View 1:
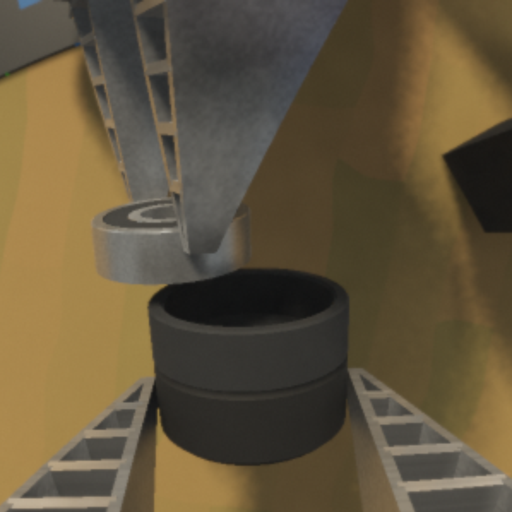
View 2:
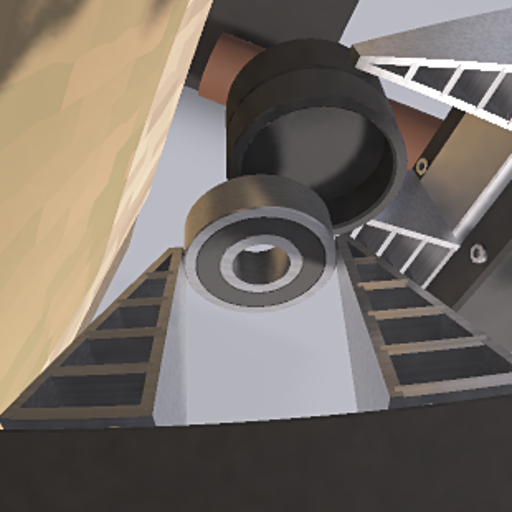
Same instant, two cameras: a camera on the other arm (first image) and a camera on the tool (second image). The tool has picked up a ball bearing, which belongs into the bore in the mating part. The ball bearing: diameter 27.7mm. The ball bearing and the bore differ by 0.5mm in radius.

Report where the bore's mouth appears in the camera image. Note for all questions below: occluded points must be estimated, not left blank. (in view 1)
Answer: [248, 294]
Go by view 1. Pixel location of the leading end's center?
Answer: [173, 259]
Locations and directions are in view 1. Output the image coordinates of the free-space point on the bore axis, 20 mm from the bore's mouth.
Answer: [244, 176]
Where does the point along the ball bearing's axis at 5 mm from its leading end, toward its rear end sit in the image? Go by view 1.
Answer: [171, 231]
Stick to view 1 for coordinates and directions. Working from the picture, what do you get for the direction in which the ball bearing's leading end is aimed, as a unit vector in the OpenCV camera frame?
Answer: [-0.01, 0.87, 0.49]
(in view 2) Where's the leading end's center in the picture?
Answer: [257, 232]
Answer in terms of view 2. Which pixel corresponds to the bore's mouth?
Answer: [318, 174]
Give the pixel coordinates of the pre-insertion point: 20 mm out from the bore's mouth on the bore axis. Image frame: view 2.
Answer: [332, 250]
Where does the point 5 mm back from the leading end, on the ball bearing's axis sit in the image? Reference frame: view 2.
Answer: [259, 251]
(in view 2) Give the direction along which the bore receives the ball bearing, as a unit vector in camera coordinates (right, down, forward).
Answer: [-0.09, -0.72, 0.69]
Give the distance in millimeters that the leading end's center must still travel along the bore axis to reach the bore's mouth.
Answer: 5 mm
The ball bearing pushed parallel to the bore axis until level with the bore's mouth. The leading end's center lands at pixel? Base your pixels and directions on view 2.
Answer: [256, 214]
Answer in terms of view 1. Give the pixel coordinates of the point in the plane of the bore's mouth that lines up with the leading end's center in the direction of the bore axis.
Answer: [175, 285]
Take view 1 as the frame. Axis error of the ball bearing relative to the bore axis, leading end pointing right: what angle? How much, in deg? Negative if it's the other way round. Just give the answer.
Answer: 0
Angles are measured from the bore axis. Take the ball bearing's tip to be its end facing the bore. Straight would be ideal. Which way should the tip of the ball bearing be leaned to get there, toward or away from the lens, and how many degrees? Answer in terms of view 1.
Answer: Toward the lens, 2°
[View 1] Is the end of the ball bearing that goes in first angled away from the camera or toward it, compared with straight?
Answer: away
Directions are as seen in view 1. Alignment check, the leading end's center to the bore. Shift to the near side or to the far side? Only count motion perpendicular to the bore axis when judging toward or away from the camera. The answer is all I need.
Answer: near side
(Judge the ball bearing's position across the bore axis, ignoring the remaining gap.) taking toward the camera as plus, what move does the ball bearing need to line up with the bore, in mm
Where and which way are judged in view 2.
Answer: +8 mm
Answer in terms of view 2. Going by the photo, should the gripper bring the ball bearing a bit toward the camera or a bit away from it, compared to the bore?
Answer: A bit toward the camera, 8 mm.
